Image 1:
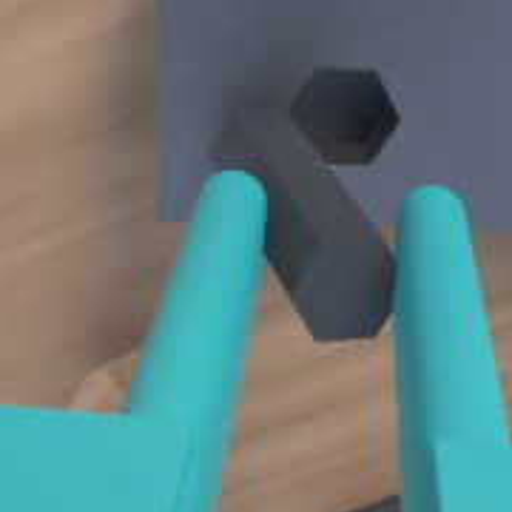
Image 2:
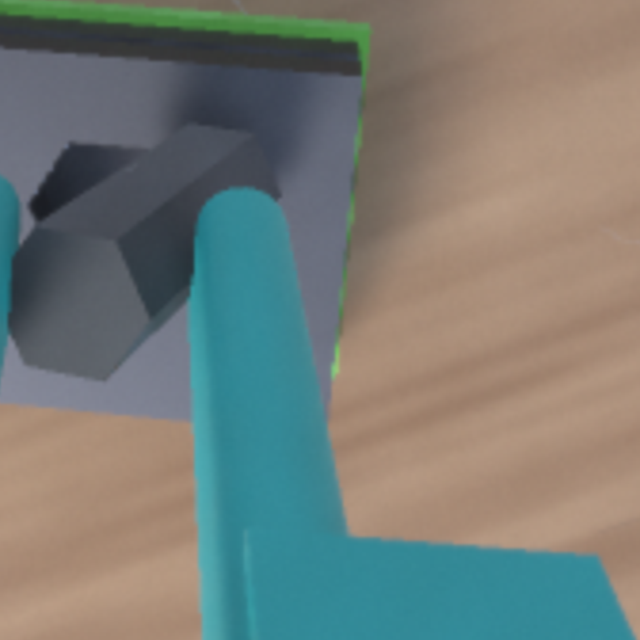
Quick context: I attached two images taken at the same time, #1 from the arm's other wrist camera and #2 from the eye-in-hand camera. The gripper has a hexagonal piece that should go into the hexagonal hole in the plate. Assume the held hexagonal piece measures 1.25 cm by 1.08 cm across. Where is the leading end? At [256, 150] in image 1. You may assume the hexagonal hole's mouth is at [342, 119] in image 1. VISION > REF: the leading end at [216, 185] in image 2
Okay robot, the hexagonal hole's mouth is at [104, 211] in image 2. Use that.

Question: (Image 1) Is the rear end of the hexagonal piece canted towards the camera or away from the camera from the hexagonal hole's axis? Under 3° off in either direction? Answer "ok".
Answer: ok
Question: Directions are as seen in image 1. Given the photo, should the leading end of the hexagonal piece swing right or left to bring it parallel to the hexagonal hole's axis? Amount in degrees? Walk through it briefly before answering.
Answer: Leading end at [256, 150]
30 mm back along its center line: [326, 256]
If it were straight, that would be at [259, 259]
The difference has a component of 66.5 px right
At about 9.75 px/mm, that's 66.5 / 9.75 = 6.8 mm
Its rear end leans asin(6.8 / 30) = 13° that way, so its leading end points left
Answer: right, 13°
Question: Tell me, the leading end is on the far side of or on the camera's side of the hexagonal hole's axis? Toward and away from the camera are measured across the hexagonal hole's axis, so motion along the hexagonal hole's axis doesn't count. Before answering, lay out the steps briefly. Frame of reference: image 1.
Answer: Image 1: leading end at [256, 150], hexagonal hole at [342, 119]
Image 2: leading end at [216, 185], hexagonal hole at [104, 211]
Let g be the gap along the axis, d the offset away from image 1's camera, and s the offset to the right in image 1
s ≈ -10.8 mm
In image 1 it looks 1.8 mm out along the axis: 0.35 g + 0.93 d + 0.09 s = 1.8
In image 2 it looks -6.3 mm out along the axis: 0.29 g - 0.85 d + 0.44 s = -6.3
Solving: g = 1.6 mm, d = 2.4 mm
Answer: far side
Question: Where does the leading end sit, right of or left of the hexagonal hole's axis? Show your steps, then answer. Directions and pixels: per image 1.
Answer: Leading end at [256, 150], hexagonal hole at [342, 119]
Gap along the axis ≈ 1.6 mm
Pushed straight in, it lands at [256, 146]
Its miss has a component of 87.6 px left
Scale that way ≈ 8.09 px/mm
Offset = 87.6 / 8.09 = 10.8 mm
Answer: left
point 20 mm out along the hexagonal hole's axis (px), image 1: [354, 182]
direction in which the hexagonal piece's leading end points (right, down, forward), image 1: [-0.27, -0.39, 0.88]
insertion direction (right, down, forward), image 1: [-0.05, -0.40, 0.91]
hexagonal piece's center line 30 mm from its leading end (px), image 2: [106, 274]
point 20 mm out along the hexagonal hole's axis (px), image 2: [76, 274]
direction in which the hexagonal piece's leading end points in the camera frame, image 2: [0.35, -0.24, 0.91]
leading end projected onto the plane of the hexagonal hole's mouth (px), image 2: [217, 181]
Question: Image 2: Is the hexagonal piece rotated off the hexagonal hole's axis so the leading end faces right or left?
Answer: right
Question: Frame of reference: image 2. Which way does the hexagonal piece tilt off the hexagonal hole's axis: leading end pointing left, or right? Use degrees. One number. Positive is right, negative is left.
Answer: 13
